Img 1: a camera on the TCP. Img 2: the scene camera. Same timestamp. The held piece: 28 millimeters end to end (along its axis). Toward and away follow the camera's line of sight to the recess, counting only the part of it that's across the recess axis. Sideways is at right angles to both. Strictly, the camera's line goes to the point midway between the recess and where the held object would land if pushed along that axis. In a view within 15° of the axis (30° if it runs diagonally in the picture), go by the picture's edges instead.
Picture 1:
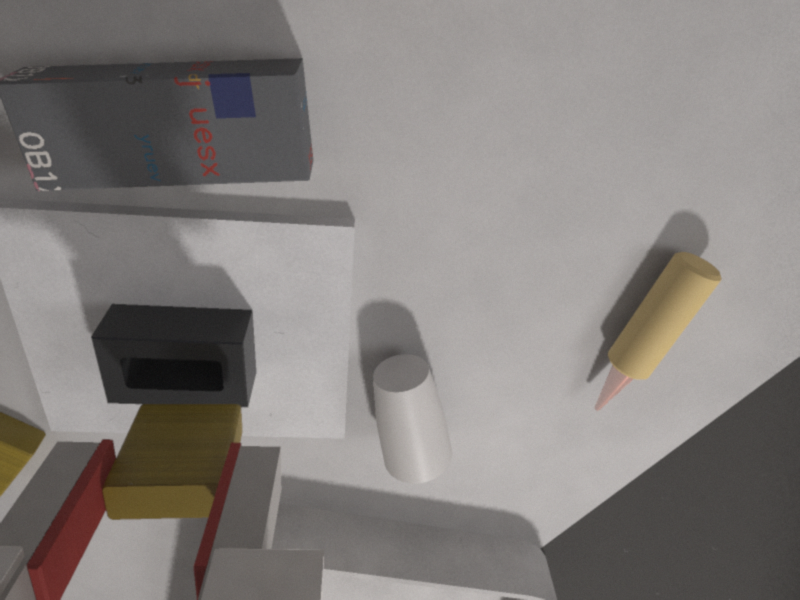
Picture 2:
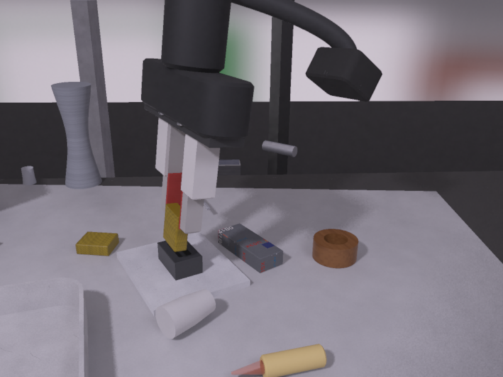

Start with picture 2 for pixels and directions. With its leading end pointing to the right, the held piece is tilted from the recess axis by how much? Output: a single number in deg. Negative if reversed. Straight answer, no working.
-7

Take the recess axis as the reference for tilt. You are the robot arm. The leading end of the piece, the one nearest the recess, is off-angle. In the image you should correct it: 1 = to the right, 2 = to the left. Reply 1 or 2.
1

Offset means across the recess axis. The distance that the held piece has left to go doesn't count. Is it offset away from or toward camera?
Toward

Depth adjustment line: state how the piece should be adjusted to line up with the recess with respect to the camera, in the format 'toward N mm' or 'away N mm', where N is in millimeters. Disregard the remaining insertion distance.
away 8.2 mm

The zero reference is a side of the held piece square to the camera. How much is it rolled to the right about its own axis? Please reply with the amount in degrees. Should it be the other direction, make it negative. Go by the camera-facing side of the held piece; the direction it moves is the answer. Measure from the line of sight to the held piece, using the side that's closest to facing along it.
24

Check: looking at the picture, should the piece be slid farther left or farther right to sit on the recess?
Farther right

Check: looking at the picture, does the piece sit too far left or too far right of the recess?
Too far left
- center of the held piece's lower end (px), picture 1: [192, 419]
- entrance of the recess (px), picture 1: [173, 374]
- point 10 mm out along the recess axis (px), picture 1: [161, 402]
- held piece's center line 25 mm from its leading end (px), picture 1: [168, 493]
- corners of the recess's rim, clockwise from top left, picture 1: [118, 357], [221, 360], [224, 391], [125, 388]
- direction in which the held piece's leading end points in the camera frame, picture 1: [-0.10, -0.45, 0.88]
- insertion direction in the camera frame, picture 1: [-0.05, -0.55, 0.83]
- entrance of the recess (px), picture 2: [179, 248]
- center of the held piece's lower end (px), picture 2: [174, 243]
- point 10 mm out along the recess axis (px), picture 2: [178, 237]
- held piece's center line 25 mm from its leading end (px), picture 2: [177, 213]
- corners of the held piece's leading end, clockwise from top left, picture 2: [162, 236], [174, 235], [186, 250], [174, 252]
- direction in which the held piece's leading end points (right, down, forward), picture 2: [-0.14, 0.92, 0.36]
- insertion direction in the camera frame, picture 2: [-0.01, 0.93, 0.38]
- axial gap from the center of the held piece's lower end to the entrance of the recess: 0.95 cm
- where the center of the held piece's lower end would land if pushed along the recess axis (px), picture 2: [175, 254]
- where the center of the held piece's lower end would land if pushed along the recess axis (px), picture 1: [201, 393]
